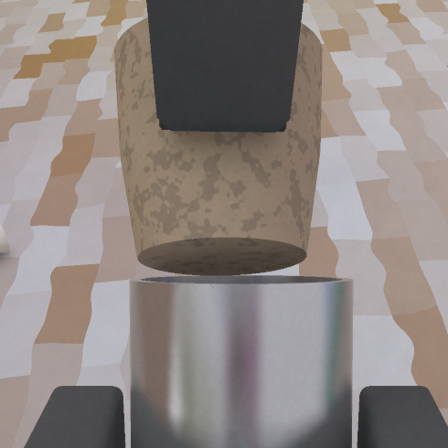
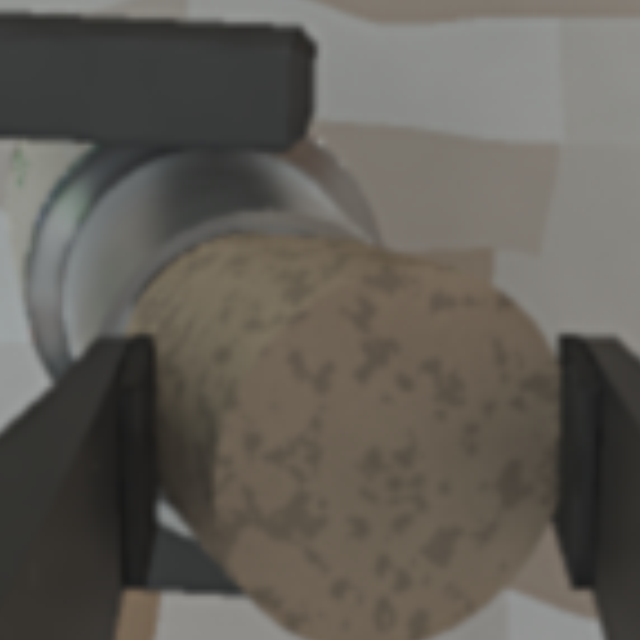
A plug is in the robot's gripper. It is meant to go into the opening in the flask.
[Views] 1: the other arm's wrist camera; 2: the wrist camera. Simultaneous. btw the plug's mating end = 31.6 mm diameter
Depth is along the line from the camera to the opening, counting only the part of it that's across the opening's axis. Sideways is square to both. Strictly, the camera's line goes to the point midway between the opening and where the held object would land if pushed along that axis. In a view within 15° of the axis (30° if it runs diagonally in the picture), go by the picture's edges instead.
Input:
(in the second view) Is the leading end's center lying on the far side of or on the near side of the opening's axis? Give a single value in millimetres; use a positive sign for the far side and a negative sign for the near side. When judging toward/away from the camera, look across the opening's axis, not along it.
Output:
-3.9
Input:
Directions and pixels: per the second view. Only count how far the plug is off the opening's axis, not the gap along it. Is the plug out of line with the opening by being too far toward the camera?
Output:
Yes
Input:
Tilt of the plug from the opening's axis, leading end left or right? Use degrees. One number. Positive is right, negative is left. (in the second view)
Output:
-13
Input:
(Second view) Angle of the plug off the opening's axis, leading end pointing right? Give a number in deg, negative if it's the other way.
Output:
-13
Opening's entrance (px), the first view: (241, 279)
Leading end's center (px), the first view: (222, 258)
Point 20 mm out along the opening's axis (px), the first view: (241, 151)
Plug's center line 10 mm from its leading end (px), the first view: (221, 196)
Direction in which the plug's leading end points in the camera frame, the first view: [0.02, 0.98, -0.18]
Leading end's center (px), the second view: (243, 364)
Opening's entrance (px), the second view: (263, 383)
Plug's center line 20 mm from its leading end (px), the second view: (331, 420)
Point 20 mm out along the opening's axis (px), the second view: (300, 447)
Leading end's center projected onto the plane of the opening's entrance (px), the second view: (238, 355)
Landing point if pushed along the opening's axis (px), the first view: (222, 279)
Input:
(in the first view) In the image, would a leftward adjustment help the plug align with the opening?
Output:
No
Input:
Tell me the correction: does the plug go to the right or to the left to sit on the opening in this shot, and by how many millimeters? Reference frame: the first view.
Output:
To the right, 3.0 millimeters
